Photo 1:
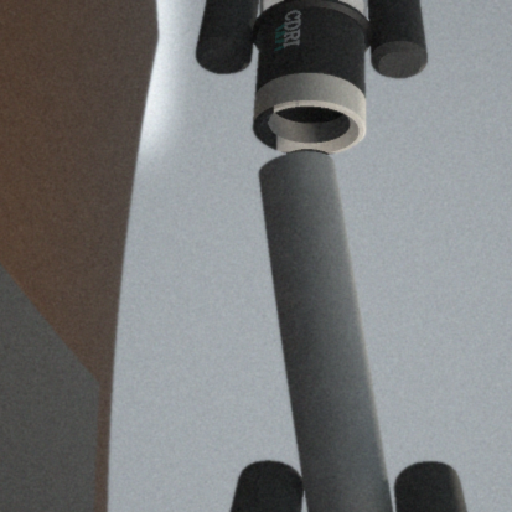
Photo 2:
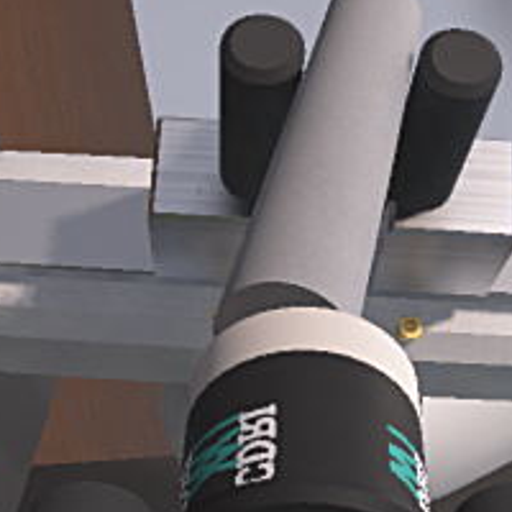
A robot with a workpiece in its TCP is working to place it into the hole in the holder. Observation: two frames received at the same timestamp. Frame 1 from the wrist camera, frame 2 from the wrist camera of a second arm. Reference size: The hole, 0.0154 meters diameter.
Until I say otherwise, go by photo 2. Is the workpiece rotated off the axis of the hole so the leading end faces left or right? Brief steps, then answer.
Leading end at (282, 339)
50 mm back along its center line: (350, 102)
If it were straight, that would be at (287, 98)
The difference has a component of 62.3 px right
At about 7.63 px/mm, that's 62.3 / 7.63 = 8.2 mm
Its rear end leans asin(8.2 / 50) = 9° that way, so its leading end points left
Answer: left
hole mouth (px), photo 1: (309, 131)
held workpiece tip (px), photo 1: (296, 169)
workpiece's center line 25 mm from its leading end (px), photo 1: (316, 301)
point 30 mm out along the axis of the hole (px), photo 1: (305, 285)
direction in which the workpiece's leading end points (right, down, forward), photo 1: [-0.16, -0.98, 0.14]
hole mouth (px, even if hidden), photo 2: (303, 394)
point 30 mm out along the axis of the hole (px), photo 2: (303, 216)
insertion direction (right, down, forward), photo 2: [0.00, 0.58, -0.81]
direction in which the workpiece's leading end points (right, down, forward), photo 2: [-0.16, 0.57, -0.80]
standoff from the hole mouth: 8.1 mm
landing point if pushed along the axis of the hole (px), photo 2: (281, 394)
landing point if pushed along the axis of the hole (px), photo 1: (298, 131)

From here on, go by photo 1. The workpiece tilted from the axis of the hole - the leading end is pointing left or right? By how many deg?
9° left

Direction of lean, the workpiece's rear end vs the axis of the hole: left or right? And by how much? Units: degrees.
9° right
